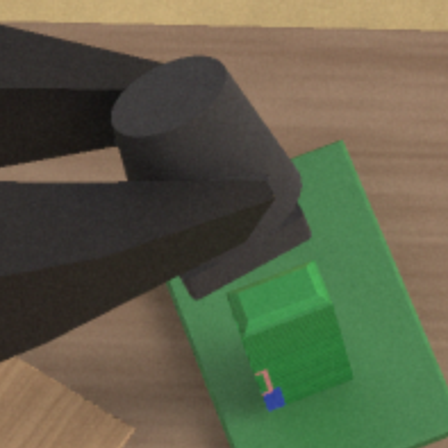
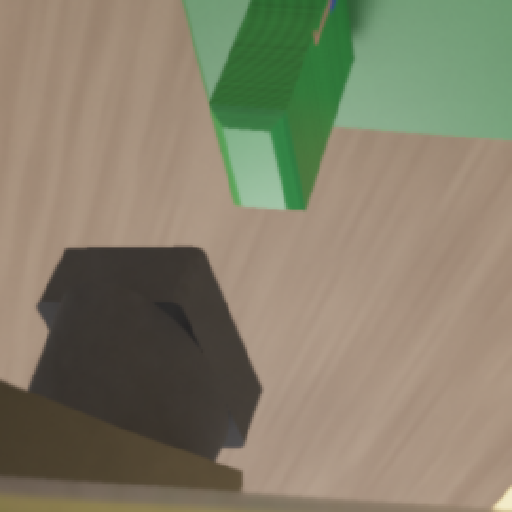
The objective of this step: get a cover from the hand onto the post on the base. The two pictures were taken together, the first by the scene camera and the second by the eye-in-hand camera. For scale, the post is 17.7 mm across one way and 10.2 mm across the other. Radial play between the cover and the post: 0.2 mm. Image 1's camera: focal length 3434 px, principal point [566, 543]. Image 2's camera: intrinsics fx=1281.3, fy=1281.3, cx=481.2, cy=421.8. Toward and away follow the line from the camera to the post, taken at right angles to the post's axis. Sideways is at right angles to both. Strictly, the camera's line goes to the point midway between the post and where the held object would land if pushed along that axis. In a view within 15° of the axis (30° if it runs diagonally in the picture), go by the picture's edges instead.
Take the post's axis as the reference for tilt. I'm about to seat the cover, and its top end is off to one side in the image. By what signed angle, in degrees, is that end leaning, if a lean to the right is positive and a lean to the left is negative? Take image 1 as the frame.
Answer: -3°
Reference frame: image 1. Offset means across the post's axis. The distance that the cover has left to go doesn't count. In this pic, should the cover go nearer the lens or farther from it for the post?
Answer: Farther
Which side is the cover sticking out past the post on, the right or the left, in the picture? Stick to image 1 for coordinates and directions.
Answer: left
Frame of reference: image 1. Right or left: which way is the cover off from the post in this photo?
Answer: It's off to the left.
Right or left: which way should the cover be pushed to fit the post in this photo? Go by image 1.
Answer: It should be pushed to the right.
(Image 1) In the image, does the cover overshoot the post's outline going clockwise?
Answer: No.
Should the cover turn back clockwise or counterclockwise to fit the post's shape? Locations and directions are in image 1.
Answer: clockwise
